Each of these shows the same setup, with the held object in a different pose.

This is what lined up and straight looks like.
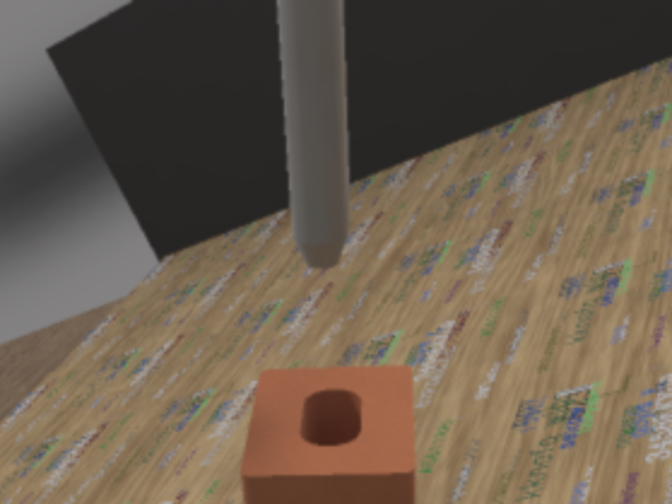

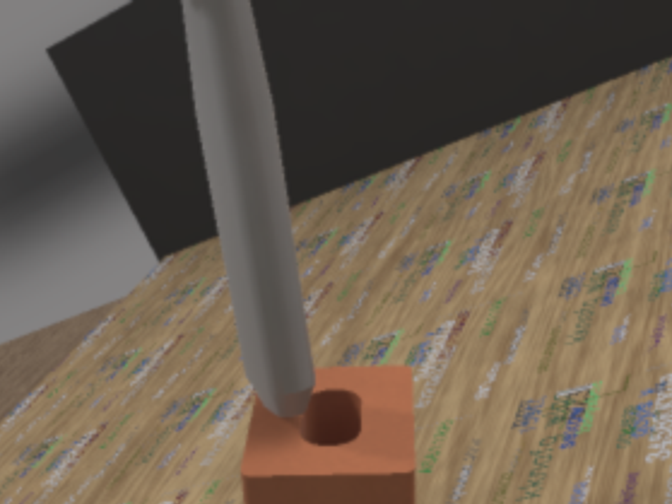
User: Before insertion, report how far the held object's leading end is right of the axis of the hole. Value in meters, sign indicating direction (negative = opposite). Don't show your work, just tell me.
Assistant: -0.0060

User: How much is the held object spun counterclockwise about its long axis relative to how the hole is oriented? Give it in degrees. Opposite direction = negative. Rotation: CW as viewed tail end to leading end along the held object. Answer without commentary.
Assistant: +26.8
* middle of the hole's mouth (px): (331, 416)

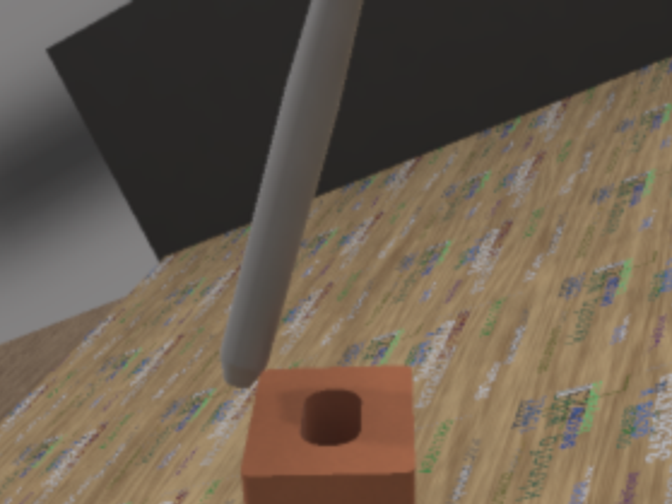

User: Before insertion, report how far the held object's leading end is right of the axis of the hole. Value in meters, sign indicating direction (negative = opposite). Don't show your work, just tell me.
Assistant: -0.0118

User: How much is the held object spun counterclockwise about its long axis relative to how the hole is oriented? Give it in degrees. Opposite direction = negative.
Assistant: 0.0
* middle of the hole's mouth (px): (331, 416)

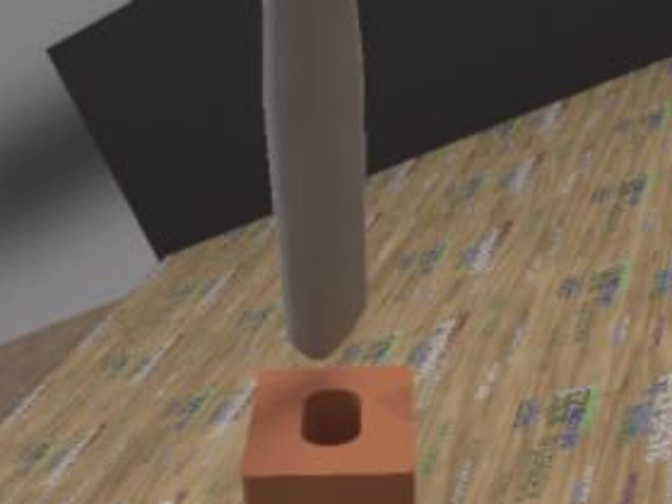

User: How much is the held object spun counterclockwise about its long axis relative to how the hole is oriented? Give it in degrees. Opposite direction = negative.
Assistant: -33.1
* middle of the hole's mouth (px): (331, 416)

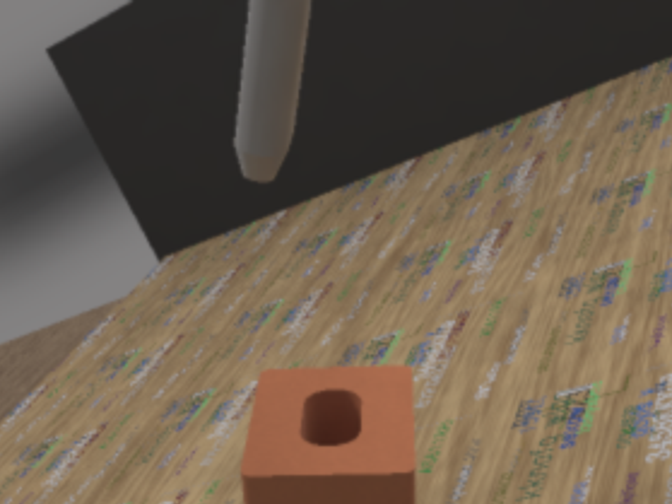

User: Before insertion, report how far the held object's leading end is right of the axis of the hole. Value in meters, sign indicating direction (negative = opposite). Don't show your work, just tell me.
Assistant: -0.0070

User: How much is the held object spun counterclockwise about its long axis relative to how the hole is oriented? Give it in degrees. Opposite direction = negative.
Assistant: -1.4
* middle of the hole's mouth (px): (331, 416)

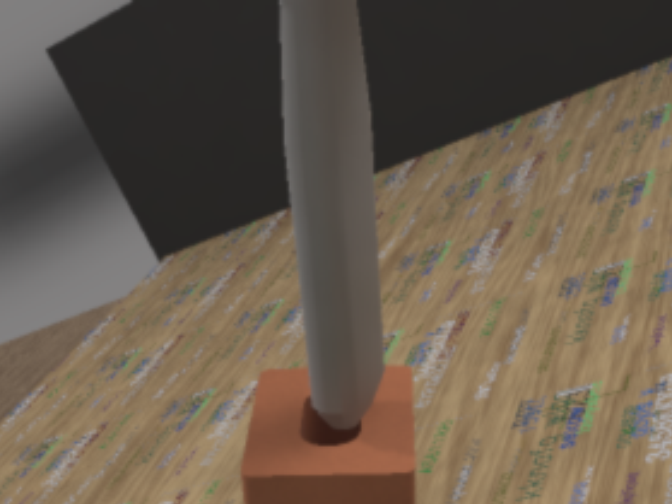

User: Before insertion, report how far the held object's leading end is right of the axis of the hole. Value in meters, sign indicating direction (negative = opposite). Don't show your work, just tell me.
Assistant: +0.0026

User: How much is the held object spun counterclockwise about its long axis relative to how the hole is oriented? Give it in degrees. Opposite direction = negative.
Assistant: -21.7
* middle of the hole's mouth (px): (331, 416)

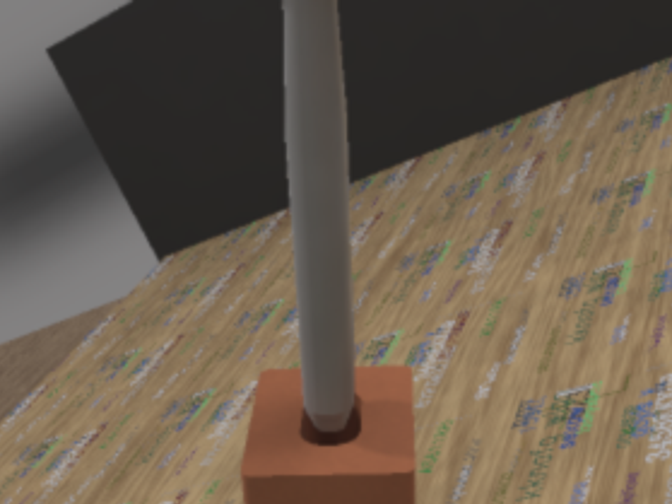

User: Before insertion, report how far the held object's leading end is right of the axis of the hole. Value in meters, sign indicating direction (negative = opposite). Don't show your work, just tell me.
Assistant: 0.0000

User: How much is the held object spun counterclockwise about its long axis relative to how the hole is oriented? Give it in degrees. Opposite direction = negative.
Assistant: 0.0
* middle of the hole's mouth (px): (331, 416)

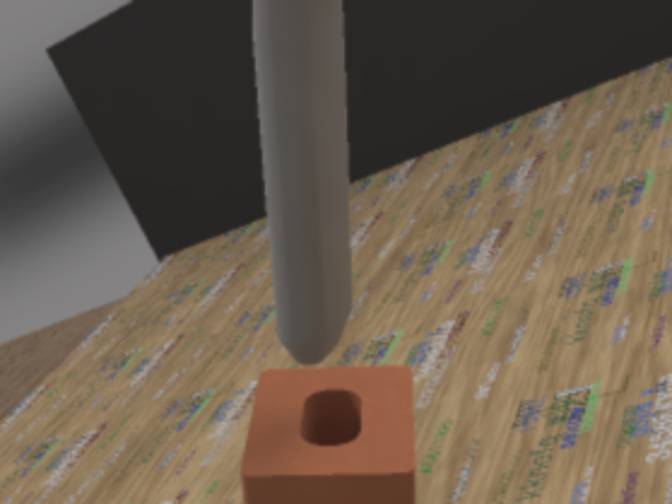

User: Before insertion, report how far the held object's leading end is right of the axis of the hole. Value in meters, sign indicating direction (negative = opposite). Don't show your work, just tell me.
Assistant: -0.0014

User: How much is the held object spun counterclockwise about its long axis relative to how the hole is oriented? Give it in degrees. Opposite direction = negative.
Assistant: -19.1
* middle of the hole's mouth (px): (331, 416)
